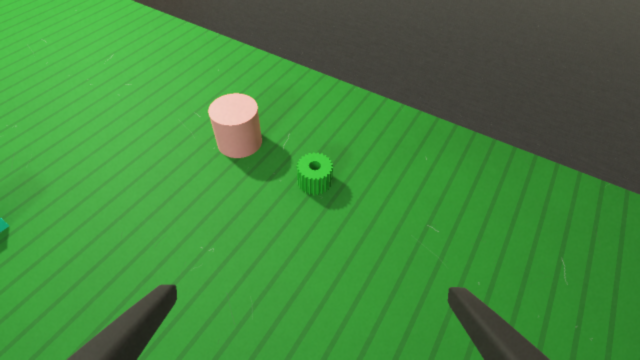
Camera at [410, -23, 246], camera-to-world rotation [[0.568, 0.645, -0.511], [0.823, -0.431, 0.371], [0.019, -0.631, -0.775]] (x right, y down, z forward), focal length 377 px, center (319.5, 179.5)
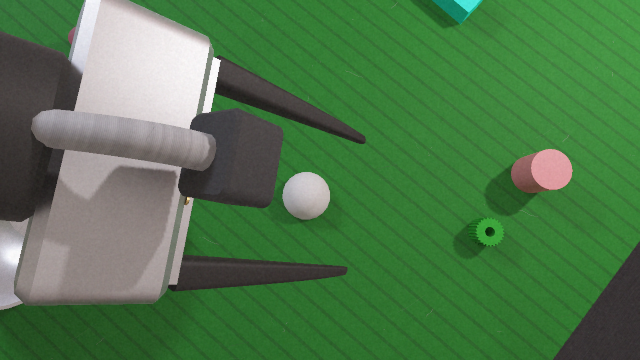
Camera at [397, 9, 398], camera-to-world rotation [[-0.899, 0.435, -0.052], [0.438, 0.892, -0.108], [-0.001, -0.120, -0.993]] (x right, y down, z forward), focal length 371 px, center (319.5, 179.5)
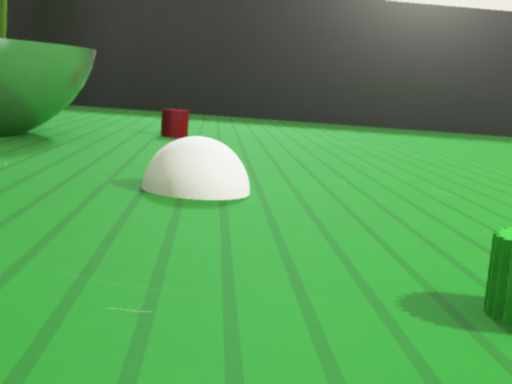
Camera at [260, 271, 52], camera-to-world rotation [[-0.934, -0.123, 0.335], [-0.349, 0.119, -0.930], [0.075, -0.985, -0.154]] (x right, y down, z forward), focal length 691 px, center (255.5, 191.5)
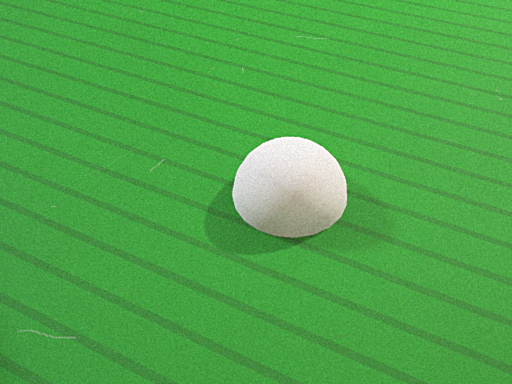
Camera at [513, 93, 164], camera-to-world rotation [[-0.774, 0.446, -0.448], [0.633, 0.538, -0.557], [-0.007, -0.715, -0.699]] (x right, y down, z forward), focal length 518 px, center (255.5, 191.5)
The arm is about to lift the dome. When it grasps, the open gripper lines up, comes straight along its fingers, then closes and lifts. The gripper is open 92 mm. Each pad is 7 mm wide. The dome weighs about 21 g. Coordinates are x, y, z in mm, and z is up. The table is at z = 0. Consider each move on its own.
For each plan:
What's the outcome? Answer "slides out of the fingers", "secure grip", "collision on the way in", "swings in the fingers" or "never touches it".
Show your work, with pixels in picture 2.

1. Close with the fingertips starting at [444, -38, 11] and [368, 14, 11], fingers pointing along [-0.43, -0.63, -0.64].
Open fingertips: [260, 204] and [347, 217]
Their height above the table: 11 mm
Way in: clear.
The fingers overlap it by 6 mm from their tips.
They meet a corner or a slope.
That's too steep for friction to hold.
Answer: slides out of the fingers

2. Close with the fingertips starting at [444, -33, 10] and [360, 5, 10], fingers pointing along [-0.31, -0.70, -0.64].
Open fingertips: [262, 209] and [350, 206]
Their height above the table: 10 mm
Way in: clear.
The fingers overlap it by 9 mm from their tips.
They meet a corner or a slope.
That's too steep for friction to hold.
Answer: slides out of the fingers
